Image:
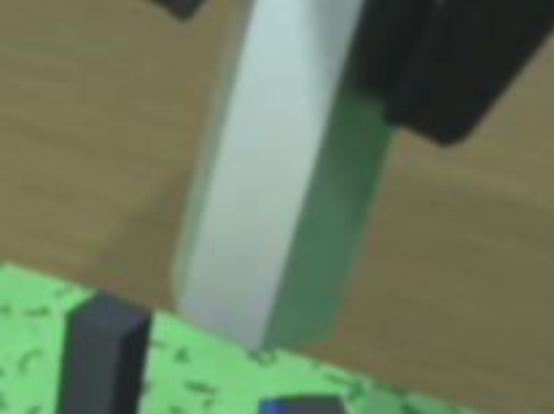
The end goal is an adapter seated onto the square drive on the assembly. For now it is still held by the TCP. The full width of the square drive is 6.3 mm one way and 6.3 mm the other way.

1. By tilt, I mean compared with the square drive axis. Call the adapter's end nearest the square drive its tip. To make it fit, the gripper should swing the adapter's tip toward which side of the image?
Right
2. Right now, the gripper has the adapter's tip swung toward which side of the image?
Left
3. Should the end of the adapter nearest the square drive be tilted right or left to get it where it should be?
right
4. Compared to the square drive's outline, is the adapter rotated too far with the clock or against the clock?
against
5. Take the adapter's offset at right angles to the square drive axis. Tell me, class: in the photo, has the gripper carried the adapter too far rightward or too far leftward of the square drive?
It has carried it too far rightward.
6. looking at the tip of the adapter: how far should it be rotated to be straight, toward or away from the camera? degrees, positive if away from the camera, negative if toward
-2°
